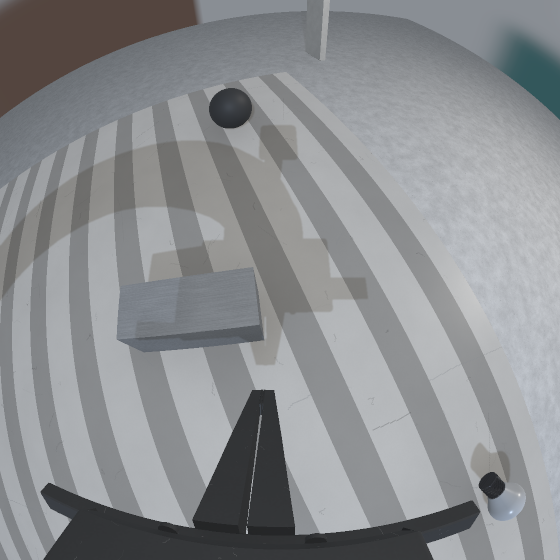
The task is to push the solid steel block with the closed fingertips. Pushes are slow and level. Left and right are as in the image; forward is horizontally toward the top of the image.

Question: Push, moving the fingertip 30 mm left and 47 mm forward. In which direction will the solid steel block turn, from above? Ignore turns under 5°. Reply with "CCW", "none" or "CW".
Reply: CCW

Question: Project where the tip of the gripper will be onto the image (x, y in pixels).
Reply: [211, 306]

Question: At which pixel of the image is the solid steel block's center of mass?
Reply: [191, 314]

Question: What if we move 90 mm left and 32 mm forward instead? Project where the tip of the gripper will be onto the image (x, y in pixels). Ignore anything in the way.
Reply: [117, 327]
